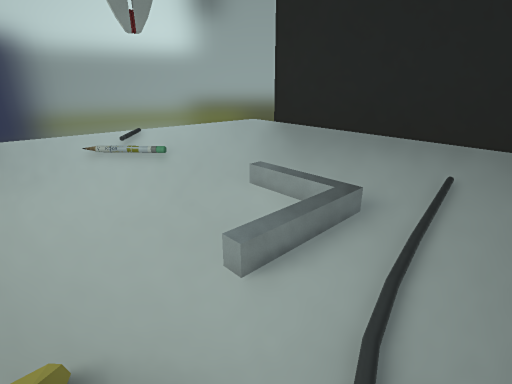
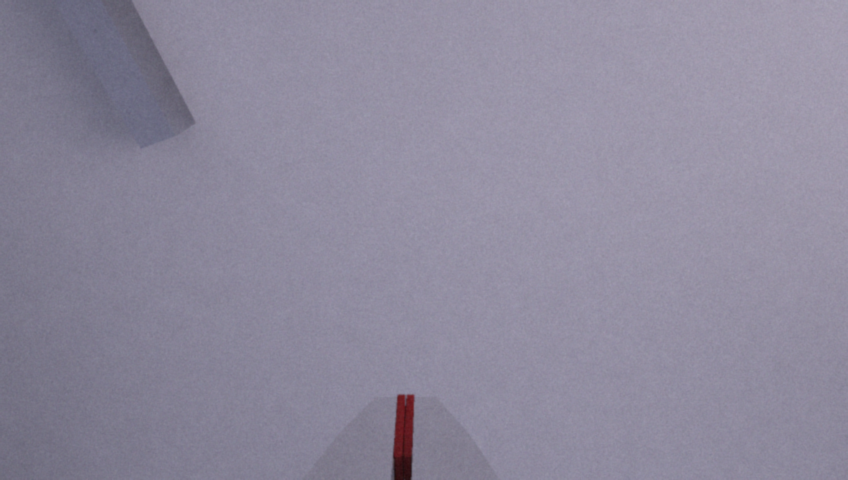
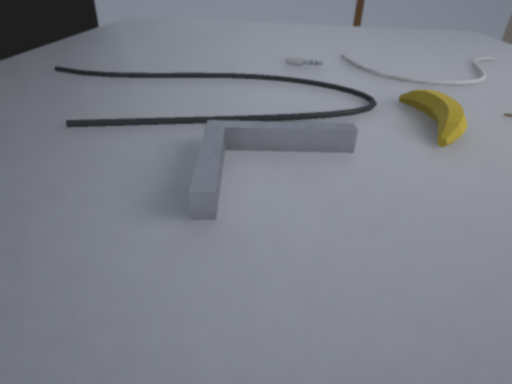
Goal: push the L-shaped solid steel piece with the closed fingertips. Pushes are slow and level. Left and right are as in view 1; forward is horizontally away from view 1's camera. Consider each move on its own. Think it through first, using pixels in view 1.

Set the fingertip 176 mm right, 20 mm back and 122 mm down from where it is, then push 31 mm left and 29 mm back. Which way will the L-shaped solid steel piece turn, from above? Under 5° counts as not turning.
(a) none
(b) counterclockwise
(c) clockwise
Center of mass: (297, 200)
Path: (337, 179) to (309, 190)
Looking along the push, its line passes 2 mm right of the center of mass.
That leaves almost no lever to turn it.
Answer: a

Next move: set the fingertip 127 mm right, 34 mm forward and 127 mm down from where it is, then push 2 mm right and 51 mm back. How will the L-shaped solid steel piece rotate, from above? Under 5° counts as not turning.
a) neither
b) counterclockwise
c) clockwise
Center of mass: (297, 200)
Path: (279, 168) to (286, 183)
Looking along the push, its line passes 2 mm right of the center of mass.
The fingertip meets that side 50° from head-on, so it slides along it, and the force ends up right of the center of mass.
That turns it counterclockwise.
Answer: b

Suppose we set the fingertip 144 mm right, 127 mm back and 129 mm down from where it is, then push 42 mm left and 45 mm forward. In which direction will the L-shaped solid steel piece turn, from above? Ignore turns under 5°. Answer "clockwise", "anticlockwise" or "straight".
Center of mass: (297, 200)
Path: (330, 247) to (257, 215)
Looking along the push, its line passes 37 mm left of the center of mass.
Pushing on the left turns it clockwise.
Answer: clockwise

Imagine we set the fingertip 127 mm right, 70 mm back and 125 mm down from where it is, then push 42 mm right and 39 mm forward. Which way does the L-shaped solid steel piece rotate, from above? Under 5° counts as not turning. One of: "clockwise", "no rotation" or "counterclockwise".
Center of mass: (297, 200)
Path: (290, 203) to (332, 186)
Looking along the push, its line passes 1 mm right of the center of mass.
That leaves almost no lever to turn it.
Answer: no rotation

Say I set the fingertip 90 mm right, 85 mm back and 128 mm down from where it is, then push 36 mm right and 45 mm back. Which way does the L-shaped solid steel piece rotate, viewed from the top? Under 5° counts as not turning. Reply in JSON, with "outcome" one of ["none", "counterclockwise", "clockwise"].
Center of mass: (297, 200)
Path: (240, 215) to (299, 248)
Looking along the push, its line passes 48 mm right of the center of mass.
Pushing on the right turns it counterclockwise.
Answer: {"outcome": "counterclockwise"}
